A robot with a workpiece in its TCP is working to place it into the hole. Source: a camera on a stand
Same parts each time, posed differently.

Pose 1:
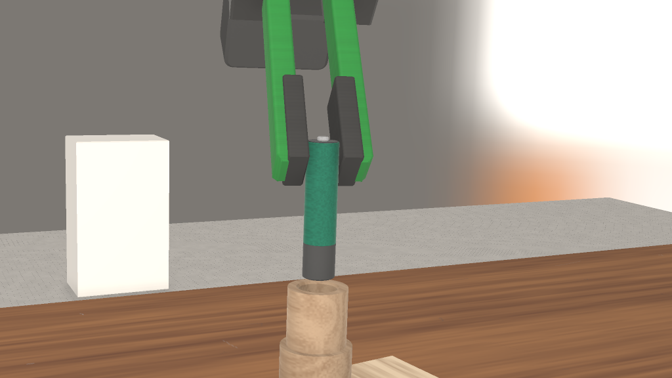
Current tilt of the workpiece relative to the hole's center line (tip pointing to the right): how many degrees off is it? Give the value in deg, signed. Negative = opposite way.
0

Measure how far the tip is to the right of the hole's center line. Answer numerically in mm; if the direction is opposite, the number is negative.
0.0

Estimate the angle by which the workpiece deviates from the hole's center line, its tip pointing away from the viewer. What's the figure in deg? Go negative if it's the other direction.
0

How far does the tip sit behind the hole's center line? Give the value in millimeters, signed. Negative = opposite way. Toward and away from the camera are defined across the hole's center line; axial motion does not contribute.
0.0

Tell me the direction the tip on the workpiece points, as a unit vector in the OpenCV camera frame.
[-0.04, 0.99, 0.16]

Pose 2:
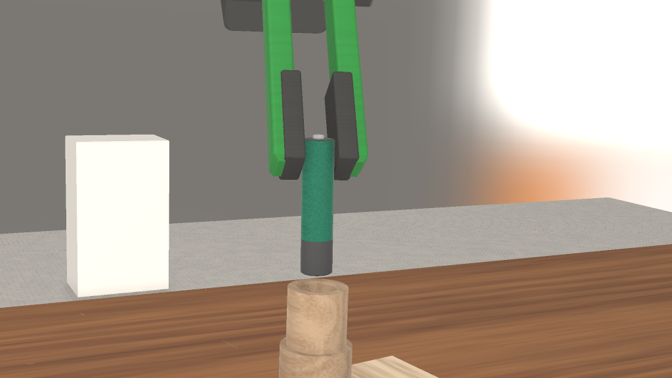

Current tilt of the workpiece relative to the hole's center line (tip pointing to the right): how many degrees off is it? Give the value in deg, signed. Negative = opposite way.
+1

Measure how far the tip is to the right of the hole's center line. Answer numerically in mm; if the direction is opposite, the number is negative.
-0.7

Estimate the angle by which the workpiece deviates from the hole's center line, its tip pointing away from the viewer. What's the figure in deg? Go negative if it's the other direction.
0

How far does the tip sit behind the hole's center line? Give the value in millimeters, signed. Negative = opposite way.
+5.9

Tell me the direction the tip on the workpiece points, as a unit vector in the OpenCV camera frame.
[-0.02, 0.99, 0.16]

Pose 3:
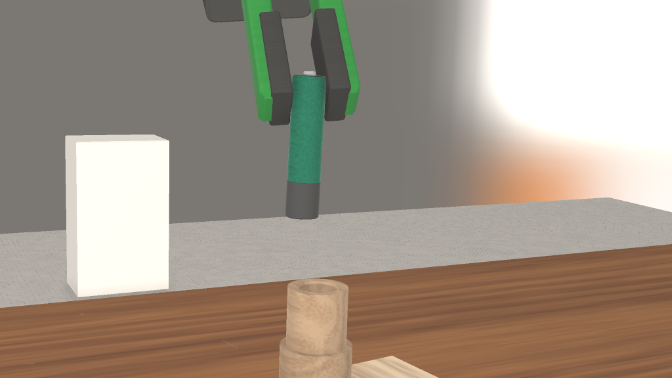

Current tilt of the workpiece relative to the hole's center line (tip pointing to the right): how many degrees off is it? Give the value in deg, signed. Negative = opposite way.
-1

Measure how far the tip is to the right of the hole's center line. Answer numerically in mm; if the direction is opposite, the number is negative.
-5.9

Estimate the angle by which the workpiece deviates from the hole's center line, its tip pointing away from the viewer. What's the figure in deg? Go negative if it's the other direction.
-1

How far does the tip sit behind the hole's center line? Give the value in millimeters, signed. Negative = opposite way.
-4.2

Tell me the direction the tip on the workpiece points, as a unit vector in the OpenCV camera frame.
[-0.06, 0.99, 0.14]

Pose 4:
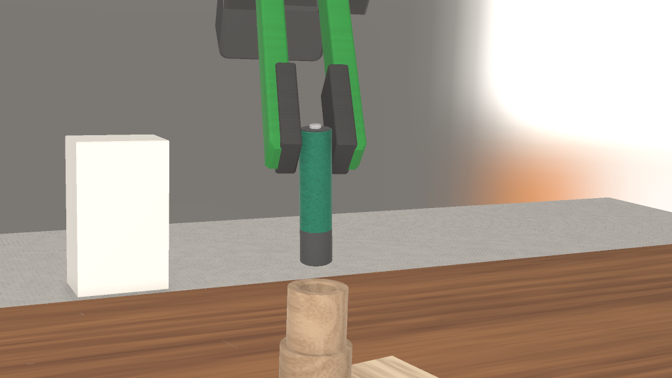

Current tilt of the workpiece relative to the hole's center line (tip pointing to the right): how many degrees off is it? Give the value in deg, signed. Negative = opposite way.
+2

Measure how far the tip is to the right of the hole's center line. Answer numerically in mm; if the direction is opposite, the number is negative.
-0.9

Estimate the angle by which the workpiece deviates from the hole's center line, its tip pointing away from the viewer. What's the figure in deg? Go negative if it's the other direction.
+6

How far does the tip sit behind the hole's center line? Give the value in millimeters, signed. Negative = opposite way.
+4.2

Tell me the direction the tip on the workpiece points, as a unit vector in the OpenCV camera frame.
[0.00, 0.96, 0.26]

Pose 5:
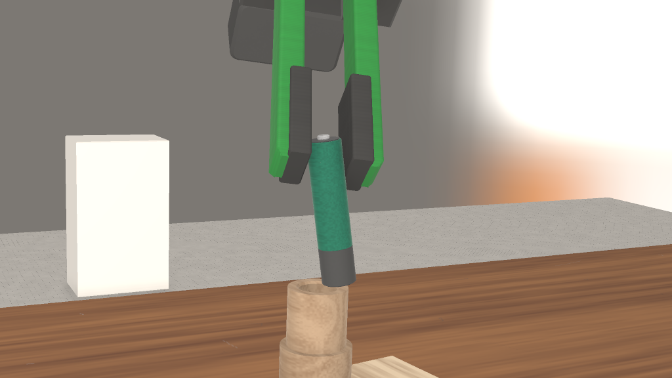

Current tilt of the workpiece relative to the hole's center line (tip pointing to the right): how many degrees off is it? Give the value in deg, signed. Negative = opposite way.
+8

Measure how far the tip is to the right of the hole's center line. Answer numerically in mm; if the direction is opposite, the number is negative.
+6.6

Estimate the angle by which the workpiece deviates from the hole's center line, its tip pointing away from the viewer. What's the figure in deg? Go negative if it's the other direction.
+2

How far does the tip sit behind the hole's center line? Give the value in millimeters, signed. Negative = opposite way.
-15.6

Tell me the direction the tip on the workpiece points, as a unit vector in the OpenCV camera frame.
[0.11, 0.98, 0.19]

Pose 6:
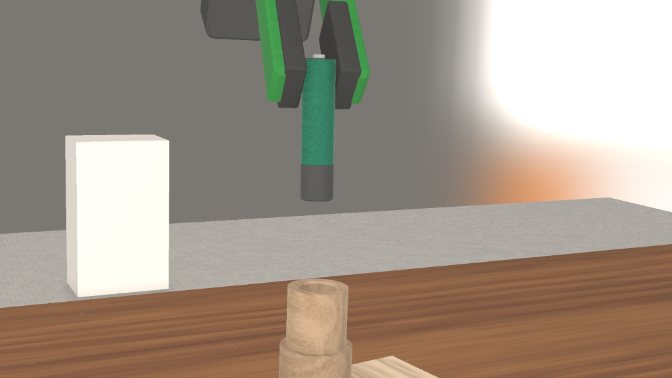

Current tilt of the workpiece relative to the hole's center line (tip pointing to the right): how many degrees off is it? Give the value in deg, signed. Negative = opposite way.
+1

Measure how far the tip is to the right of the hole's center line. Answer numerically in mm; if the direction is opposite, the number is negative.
-1.4

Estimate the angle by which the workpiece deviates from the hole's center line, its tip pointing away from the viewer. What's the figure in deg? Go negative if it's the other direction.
-2

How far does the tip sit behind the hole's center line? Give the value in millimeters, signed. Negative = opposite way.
-0.9

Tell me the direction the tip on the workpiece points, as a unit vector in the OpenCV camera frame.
[-0.02, 0.99, 0.13]
